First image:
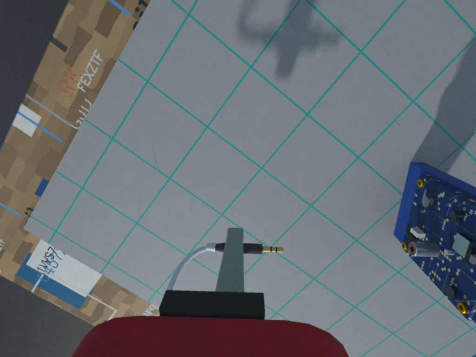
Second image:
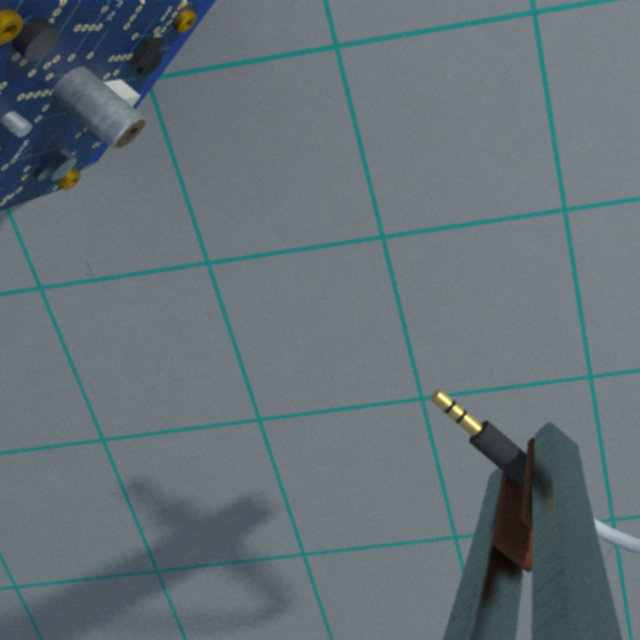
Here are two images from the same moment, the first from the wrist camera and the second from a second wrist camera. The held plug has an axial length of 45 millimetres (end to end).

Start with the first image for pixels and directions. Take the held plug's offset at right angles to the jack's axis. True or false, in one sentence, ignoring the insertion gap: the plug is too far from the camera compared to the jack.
False, it is not too far from the camera.
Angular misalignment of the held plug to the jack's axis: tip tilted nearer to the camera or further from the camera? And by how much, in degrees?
Further, 1°
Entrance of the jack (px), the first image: (412, 249)
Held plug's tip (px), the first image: (283, 249)
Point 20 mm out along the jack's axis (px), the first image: (381, 248)
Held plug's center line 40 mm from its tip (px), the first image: (222, 247)
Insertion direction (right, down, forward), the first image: [1.00, 0.02, -0.03]
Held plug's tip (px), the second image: (434, 393)
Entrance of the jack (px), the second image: (130, 133)
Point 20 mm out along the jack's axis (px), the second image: (208, 198)
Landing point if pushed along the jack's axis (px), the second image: (121, 135)
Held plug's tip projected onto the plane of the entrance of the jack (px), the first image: (415, 253)
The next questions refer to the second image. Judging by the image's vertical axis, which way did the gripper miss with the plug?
Down
